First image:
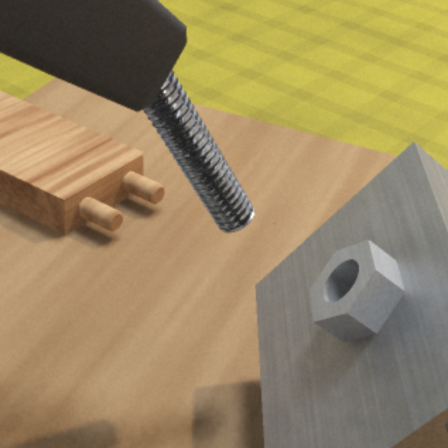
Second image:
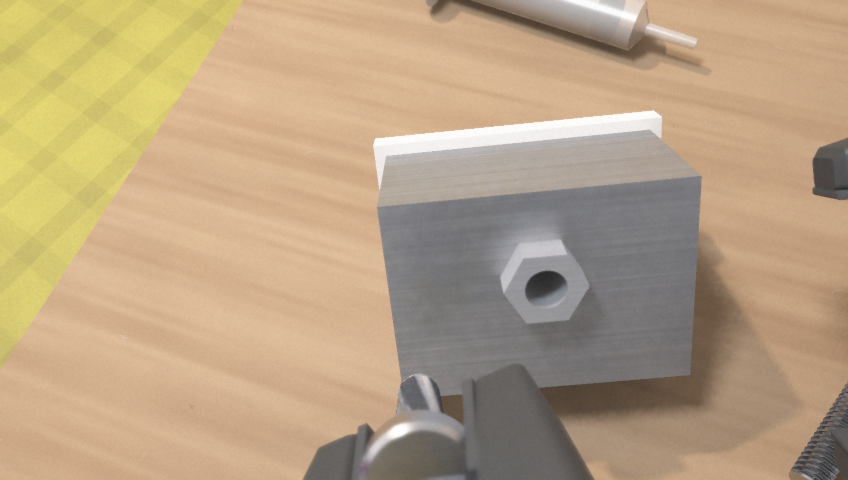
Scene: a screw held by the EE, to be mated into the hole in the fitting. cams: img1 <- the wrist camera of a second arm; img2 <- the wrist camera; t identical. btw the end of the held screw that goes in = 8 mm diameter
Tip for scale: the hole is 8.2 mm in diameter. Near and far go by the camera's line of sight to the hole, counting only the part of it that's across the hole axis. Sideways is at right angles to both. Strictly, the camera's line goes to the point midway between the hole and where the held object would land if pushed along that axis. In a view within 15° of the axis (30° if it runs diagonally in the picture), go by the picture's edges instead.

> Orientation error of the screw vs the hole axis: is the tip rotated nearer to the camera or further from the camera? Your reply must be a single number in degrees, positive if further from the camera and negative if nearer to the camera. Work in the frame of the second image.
23
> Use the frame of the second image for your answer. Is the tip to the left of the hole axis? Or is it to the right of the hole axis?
Left
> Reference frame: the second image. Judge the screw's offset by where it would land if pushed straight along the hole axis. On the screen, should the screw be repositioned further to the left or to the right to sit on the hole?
It should be repositioned further to the right.
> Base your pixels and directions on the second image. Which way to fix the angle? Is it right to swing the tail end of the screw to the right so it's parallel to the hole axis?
No
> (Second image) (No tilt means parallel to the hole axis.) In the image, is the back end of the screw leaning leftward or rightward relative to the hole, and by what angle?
Rightward, 5°
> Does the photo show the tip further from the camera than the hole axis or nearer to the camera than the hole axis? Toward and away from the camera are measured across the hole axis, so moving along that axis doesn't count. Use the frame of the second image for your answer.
Further
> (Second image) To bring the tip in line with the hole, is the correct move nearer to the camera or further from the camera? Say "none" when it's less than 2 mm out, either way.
Nearer
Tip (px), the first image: x=237, y=219
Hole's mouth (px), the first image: x=340, y=280
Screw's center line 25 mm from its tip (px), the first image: x=173, y=115
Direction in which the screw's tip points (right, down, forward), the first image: [0.41, 0.64, 0.65]
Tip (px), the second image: x=418, y=393
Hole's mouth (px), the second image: x=546, y=289
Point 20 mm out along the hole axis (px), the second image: x=565, y=347
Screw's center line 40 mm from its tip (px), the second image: x=421, y=461
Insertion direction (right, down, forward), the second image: [0.00, -0.40, 0.91]
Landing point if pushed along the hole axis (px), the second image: x=419, y=366
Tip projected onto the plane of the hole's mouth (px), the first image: x=272, y=244
